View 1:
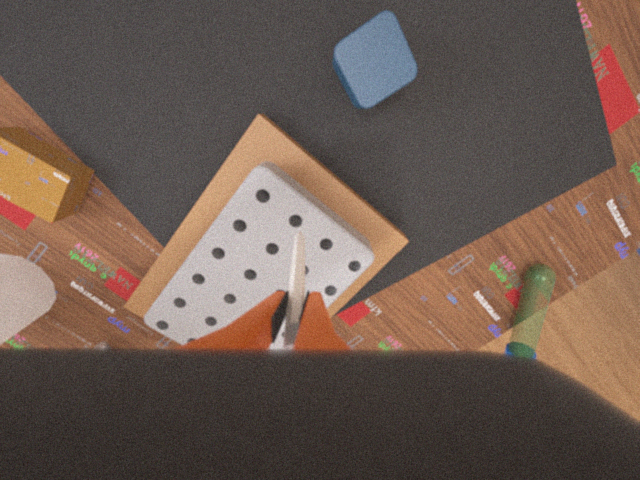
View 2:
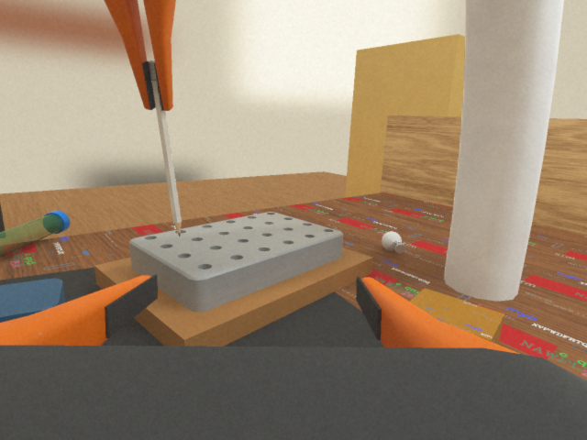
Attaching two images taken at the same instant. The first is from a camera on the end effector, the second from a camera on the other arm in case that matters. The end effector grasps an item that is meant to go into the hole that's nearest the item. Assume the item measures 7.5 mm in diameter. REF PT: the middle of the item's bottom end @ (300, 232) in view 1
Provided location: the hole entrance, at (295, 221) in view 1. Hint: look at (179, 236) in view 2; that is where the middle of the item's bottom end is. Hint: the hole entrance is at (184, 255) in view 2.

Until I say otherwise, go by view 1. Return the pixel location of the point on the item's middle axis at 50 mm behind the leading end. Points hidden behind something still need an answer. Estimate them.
(298, 254)
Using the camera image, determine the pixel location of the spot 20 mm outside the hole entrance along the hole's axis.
(293, 229)
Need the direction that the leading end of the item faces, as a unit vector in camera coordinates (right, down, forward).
[-0.09, -0.30, 0.95]
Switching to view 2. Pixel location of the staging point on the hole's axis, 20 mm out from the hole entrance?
(183, 234)
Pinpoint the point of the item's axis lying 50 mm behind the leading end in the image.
(171, 181)
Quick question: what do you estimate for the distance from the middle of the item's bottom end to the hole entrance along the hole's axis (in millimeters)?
16.7 mm
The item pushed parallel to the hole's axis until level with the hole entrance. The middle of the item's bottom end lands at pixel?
(180, 254)
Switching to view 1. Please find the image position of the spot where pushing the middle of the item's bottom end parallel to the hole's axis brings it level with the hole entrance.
(301, 224)
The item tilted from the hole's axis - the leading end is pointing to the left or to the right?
left
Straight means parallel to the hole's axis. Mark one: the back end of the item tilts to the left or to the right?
right
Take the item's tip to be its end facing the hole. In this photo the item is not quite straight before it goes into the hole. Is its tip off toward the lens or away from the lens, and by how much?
Away from the lens, 6°
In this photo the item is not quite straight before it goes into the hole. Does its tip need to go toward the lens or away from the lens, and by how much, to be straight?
Toward the lens, 6°
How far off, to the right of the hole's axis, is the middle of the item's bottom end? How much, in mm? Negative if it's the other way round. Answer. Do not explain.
5.6
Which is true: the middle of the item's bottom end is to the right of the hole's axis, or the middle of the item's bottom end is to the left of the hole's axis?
right
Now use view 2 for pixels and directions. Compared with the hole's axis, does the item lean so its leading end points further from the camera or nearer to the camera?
further
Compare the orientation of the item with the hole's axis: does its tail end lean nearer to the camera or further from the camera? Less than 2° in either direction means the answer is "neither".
nearer
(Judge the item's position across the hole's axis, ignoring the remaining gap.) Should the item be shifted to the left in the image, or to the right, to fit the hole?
It should be shifted to the right.
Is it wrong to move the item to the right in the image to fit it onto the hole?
No
